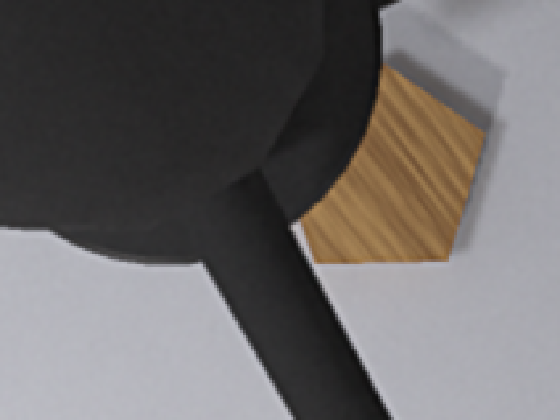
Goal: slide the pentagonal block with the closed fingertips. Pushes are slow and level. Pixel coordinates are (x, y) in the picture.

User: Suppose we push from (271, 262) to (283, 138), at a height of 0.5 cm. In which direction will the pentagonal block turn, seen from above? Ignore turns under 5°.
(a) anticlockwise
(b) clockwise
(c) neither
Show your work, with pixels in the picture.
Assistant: In the picture, it goes mostly up.
The center of mass is at (378, 170).
The push's line passes left of the center of mass.
Pushing up, left of the center of mass, turns it clockwise.
Answer: b
